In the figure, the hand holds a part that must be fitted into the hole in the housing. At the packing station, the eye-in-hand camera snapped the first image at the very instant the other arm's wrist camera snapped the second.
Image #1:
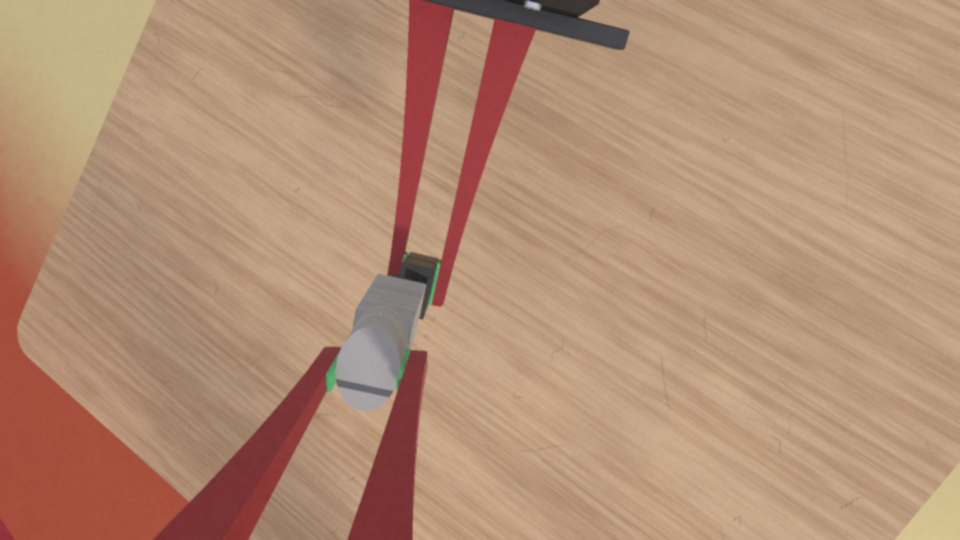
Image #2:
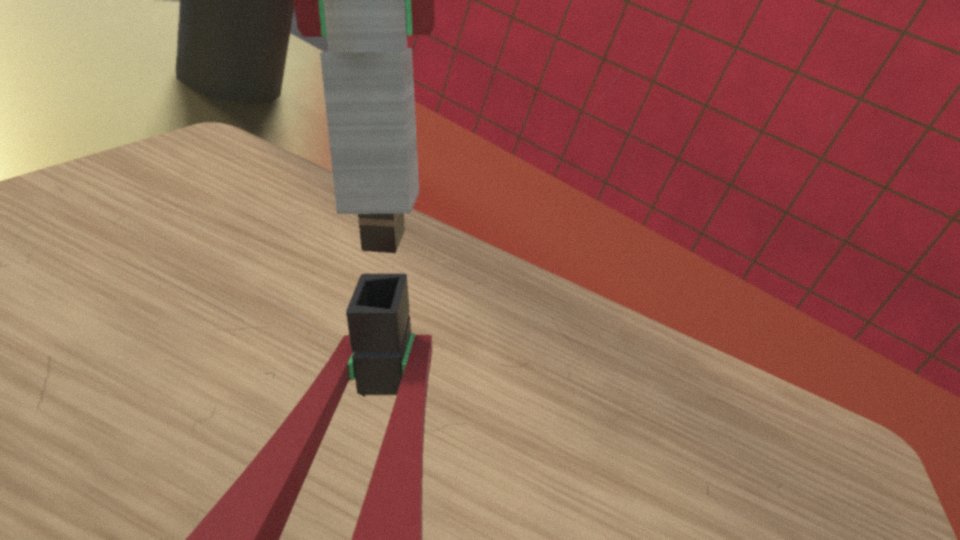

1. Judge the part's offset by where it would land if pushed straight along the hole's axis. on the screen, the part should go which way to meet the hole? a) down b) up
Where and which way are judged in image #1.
a
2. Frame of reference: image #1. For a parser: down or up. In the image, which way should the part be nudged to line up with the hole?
down
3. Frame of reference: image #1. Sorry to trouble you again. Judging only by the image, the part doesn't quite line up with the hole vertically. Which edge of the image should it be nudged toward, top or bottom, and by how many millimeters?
Bottom, 1.5 mm
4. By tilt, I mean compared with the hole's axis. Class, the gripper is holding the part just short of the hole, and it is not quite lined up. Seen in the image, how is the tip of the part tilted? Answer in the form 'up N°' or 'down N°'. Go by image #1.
up 6°
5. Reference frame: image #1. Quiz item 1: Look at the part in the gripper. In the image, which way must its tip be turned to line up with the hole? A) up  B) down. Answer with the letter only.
B
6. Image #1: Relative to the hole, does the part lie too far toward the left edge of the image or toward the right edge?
It lies too far toward the left edge.
